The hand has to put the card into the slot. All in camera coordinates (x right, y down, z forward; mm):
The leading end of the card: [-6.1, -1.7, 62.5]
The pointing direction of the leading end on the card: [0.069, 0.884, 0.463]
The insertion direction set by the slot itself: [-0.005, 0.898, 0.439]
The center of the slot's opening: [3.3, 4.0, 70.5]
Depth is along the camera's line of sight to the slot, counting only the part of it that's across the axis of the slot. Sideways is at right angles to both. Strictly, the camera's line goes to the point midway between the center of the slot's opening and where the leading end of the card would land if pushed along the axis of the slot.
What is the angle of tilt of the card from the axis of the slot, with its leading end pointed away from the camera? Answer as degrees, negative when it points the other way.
2
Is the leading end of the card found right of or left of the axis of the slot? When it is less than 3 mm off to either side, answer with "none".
Left
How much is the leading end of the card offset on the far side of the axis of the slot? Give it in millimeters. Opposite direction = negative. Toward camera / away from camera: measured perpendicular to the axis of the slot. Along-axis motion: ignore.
-4.4
